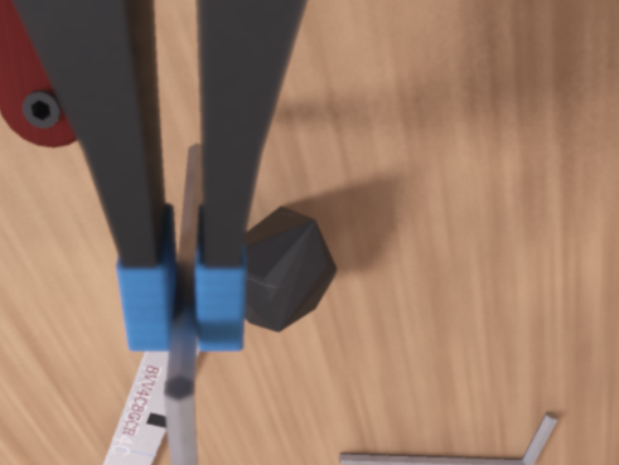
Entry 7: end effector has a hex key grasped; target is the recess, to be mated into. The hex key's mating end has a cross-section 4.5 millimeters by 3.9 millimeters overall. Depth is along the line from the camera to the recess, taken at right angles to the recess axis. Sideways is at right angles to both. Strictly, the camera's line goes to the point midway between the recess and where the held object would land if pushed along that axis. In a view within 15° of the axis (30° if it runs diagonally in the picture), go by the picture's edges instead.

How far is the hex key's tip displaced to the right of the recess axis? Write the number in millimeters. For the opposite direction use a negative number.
35.9
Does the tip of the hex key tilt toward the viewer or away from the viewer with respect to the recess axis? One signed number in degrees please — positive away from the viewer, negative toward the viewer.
-9
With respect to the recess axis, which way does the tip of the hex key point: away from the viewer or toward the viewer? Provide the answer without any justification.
toward
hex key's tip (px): (197, 151)
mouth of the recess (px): (40, 110)
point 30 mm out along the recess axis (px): (6, 151)
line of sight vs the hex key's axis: 27°
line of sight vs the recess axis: 20°
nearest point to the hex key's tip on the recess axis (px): (31, 121)
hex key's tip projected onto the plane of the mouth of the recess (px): (196, 139)
